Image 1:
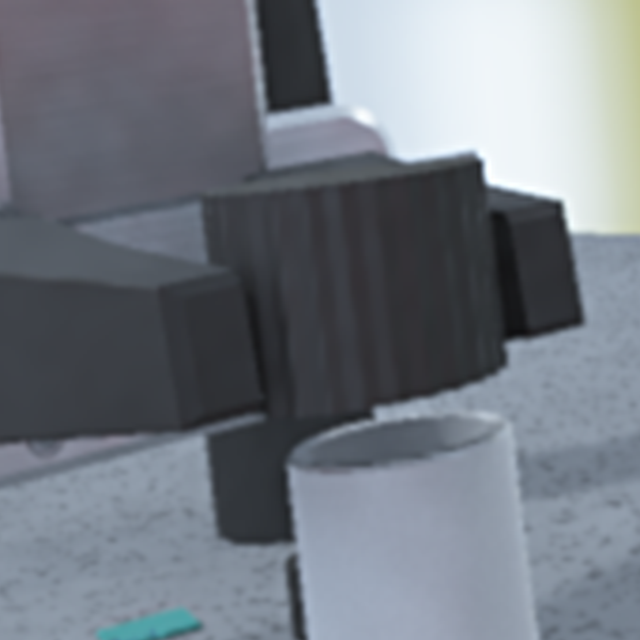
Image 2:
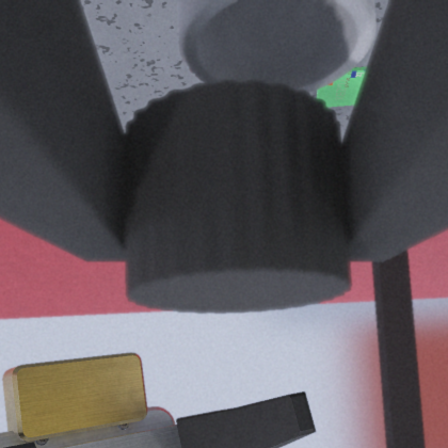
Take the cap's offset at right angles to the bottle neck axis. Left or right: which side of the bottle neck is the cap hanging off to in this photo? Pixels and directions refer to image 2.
left

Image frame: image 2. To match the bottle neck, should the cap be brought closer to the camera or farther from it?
Closer
